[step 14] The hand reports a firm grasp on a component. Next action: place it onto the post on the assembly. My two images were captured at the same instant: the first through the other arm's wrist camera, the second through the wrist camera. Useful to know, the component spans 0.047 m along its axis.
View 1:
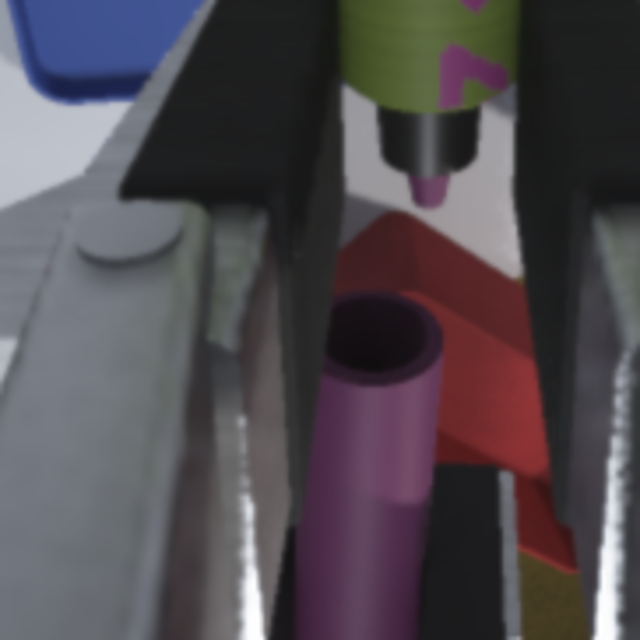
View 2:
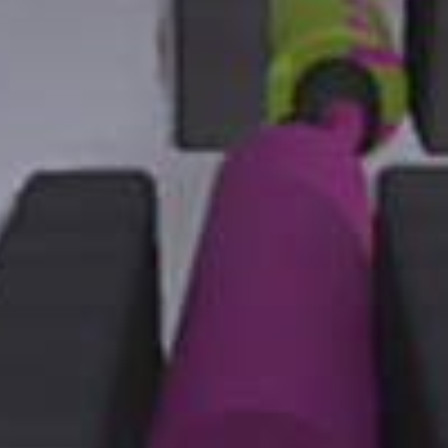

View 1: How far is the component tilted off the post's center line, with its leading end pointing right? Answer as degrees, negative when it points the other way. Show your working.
Leading end at (372, 333)
30 mm back along its center line: (359, 562)
If it were straight, that would be at (377, 563)
The difference has a component of 17.4 px left
At about 9.53 px/mm, that's 17.4 / 9.53 = 1.8 mm
Its back end leans asin(1.8 / 30) = 3° that way, so its leading end points right
So: 3
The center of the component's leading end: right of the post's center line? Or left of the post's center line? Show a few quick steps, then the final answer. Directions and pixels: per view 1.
Leading end at (372, 333), post at (428, 200)
Gap along the axis ≈ 14.8 mm
Pushed straight on, it lands at (369, 198)
Its miss has a component of 59.1 px left
Scale that way ≈ 11.24 px/mm
Offset = 59.1 / 11.24 = 5.3 mm
So: left
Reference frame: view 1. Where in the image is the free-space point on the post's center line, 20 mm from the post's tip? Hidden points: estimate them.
(427, 378)
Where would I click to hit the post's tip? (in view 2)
(342, 139)
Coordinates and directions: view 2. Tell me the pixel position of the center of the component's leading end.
(290, 197)
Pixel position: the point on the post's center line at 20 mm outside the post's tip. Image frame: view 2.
(356, 219)
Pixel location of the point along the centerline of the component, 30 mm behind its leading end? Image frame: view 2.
(272, 364)
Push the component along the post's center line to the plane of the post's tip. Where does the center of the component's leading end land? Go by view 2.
(287, 140)
